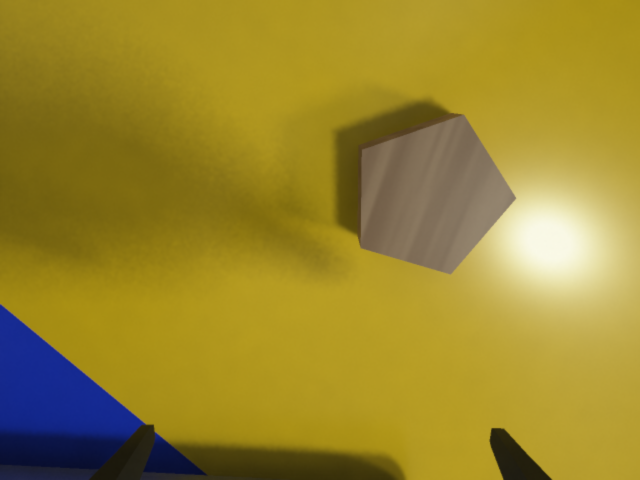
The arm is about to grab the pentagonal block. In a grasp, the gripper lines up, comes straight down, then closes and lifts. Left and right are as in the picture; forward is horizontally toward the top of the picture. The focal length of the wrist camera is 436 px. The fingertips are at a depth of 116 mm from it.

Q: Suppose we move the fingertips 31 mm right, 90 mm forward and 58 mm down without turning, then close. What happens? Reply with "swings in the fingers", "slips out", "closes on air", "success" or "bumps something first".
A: closes on air

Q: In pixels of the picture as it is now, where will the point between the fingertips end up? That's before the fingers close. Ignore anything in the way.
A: [418, 78]

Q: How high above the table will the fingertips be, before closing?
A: 6 mm

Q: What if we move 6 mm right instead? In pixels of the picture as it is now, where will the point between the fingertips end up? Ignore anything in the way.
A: [346, 432]

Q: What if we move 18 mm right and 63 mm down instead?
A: [368, 317]
